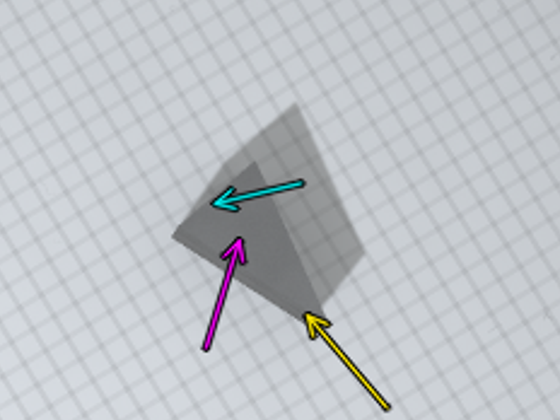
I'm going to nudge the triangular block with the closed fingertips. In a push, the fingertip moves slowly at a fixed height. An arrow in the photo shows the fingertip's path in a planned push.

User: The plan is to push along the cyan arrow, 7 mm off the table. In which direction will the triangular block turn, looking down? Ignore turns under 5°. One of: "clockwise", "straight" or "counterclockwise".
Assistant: counterclockwise

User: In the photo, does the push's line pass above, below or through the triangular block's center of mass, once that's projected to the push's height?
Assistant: Above it

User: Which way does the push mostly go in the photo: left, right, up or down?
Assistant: left
